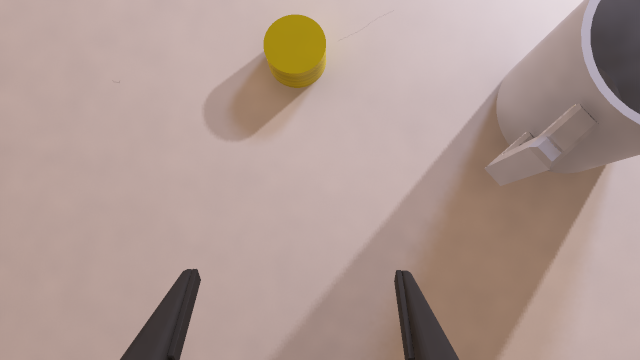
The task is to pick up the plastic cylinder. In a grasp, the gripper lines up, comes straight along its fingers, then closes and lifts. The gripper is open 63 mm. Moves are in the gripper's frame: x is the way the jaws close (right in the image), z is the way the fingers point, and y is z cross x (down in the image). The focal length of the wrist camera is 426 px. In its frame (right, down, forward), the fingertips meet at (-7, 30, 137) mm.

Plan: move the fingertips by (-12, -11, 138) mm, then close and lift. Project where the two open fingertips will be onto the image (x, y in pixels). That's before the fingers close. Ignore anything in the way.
(230, 54) and (345, 53)

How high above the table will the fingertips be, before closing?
16 mm

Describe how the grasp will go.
It's held firmly, and lifts cleanly.
